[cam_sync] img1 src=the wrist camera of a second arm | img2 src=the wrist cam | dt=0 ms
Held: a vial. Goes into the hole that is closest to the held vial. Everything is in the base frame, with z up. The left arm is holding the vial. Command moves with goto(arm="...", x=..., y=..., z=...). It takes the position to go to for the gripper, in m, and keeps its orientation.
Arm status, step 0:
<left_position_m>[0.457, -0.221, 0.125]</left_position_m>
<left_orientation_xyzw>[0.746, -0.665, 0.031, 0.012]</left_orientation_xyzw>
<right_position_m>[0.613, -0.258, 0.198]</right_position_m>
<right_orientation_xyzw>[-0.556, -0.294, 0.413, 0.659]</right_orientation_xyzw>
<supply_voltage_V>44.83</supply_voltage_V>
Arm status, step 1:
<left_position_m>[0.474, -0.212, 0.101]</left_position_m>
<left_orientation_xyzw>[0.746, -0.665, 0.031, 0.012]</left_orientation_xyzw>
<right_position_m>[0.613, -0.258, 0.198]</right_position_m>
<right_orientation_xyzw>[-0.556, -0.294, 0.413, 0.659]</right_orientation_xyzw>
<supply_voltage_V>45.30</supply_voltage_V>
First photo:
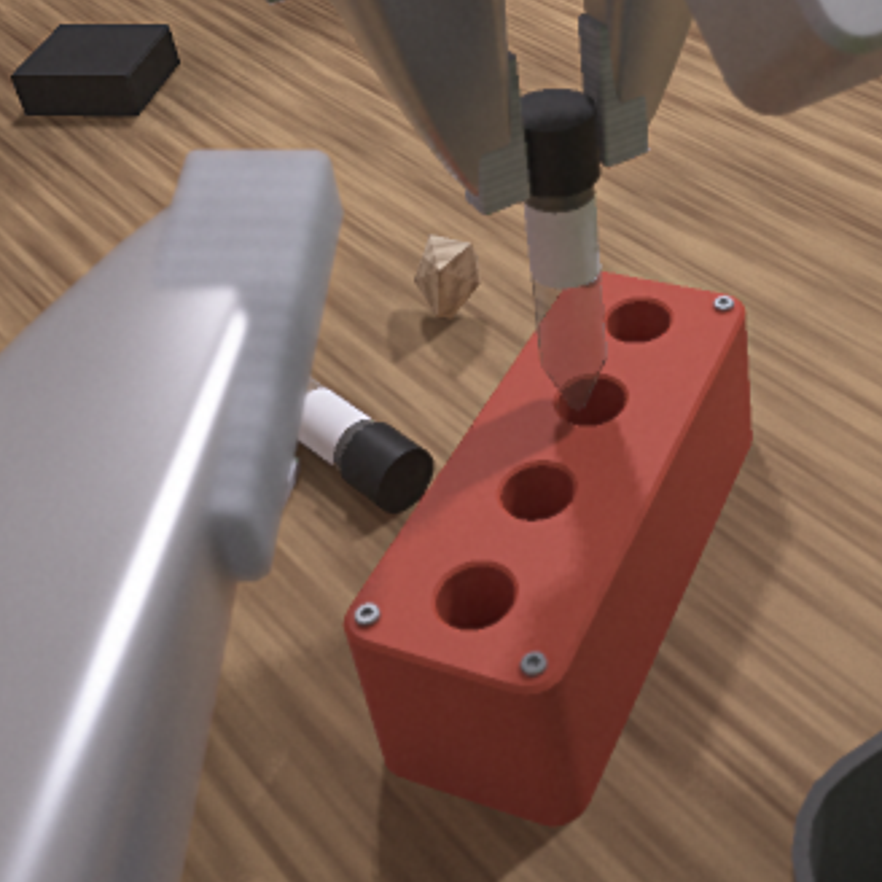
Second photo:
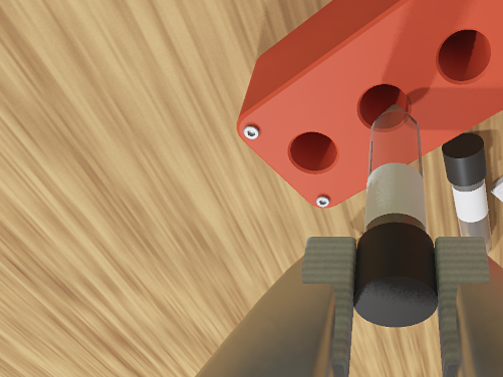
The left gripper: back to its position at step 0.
goto(arm="left", x=0.457, y=-0.221, z=0.125)
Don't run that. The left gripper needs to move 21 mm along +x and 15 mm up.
goto(arm="left", x=0.495, y=-0.212, z=0.116)
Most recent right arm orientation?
[-0.556, -0.294, 0.413, 0.659]
